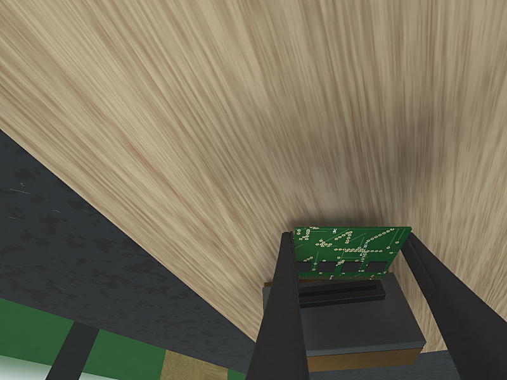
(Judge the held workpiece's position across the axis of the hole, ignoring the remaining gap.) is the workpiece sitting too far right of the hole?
yes

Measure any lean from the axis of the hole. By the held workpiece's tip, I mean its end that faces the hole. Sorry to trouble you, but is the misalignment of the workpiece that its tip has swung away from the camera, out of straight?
No

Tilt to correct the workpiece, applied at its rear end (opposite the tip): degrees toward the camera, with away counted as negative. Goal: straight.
2°

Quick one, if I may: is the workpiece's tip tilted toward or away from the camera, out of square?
Toward

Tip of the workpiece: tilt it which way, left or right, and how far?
11° to the right

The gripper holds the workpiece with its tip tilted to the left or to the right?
The tip is tilted to the left.

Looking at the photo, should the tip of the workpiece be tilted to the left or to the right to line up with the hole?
To the right.
